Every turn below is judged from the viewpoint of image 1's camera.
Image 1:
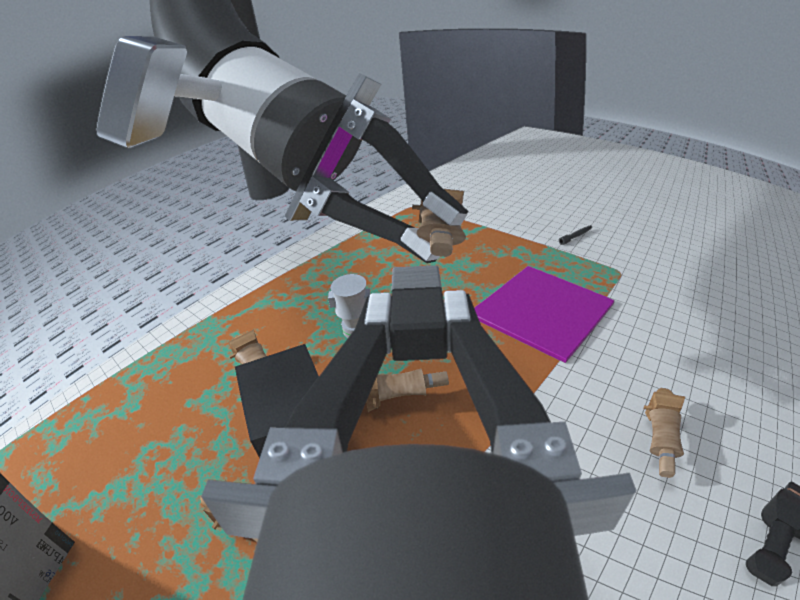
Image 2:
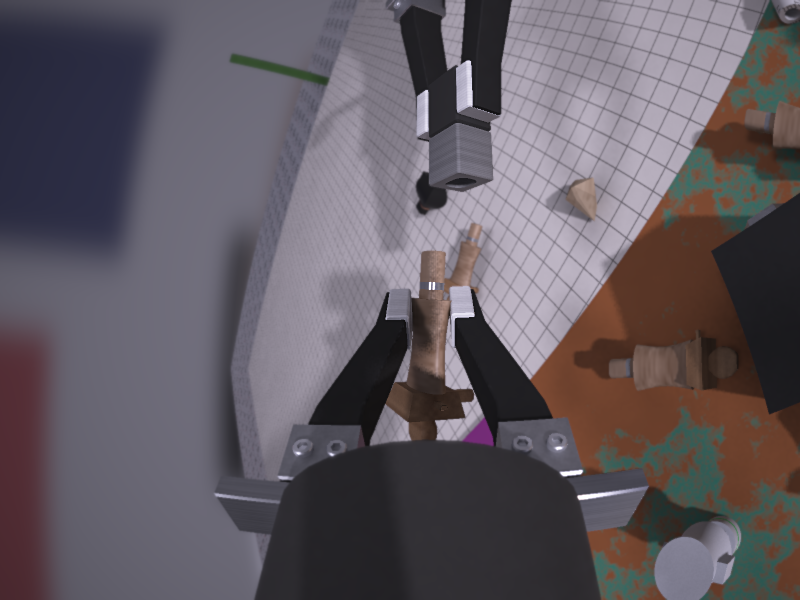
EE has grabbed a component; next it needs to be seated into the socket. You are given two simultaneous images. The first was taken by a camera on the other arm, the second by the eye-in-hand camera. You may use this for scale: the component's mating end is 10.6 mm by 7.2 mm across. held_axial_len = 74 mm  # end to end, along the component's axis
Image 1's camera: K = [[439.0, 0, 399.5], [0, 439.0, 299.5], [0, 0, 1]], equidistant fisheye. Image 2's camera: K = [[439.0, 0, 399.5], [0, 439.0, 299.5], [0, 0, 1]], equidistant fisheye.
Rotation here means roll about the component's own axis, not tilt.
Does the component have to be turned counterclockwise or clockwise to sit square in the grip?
Clockwise
